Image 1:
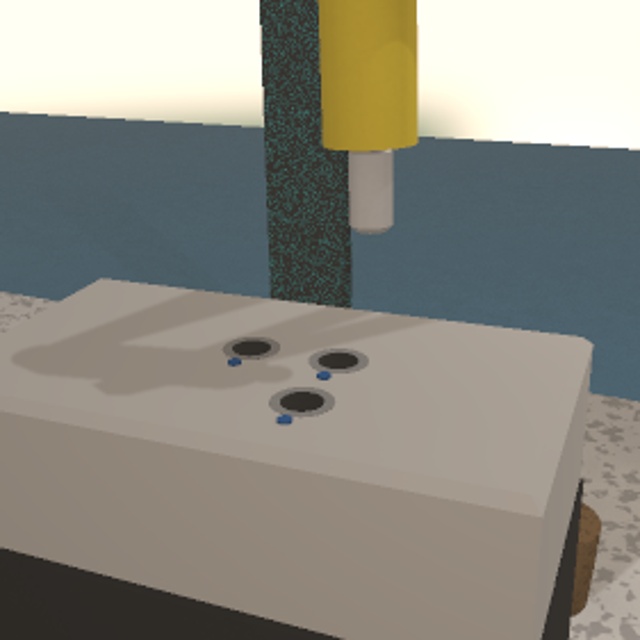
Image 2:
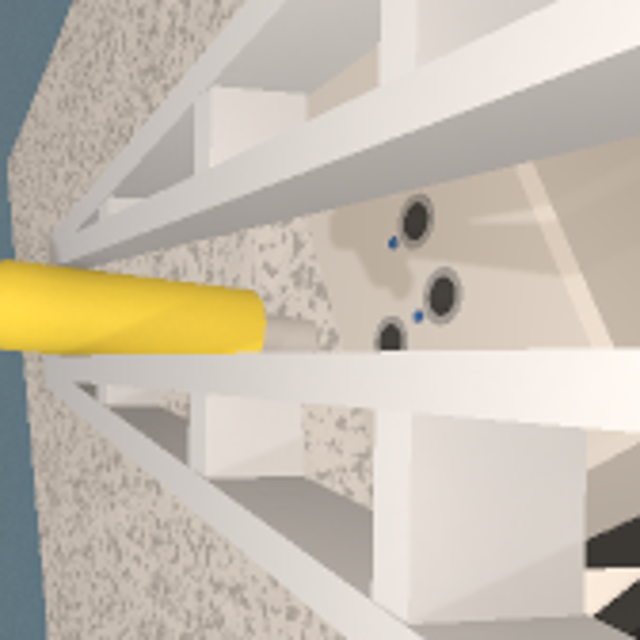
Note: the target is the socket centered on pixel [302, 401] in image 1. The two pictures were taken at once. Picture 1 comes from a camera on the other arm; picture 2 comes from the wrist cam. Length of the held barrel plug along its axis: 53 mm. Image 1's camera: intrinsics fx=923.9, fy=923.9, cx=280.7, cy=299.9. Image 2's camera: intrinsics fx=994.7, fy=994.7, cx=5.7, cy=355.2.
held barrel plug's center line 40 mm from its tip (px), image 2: [46, 309]
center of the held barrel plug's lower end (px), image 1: [371, 230]
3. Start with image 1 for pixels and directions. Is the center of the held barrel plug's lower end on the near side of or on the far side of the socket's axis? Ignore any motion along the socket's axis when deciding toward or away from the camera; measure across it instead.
far side
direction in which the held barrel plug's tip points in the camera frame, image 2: [0.96, 0.09, 0.27]
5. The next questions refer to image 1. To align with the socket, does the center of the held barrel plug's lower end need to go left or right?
left
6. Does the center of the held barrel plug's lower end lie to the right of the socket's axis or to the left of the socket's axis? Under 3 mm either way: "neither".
right
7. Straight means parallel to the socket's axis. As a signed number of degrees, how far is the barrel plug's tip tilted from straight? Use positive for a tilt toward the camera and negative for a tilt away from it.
+3°
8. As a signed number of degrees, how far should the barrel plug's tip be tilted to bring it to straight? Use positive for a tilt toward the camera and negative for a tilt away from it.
-3°
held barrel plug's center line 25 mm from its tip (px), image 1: [368, 26]
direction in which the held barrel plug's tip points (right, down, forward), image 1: [0.05, 0.95, 0.29]
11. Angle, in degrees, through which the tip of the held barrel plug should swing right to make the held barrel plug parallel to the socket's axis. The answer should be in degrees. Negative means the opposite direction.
-1
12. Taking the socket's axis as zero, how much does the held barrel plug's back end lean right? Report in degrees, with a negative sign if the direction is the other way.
-1
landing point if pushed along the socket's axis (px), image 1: [371, 378]
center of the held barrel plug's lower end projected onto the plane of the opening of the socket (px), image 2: [438, 345]
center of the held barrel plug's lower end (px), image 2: [312, 339]
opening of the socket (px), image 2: [390, 342]
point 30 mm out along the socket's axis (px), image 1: [296, 173]
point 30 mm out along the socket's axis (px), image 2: [217, 333]
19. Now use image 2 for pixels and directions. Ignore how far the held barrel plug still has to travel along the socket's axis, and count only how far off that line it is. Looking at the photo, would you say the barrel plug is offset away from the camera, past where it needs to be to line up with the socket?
No
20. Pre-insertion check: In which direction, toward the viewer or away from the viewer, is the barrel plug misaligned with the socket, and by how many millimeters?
Toward the viewer, 11 mm
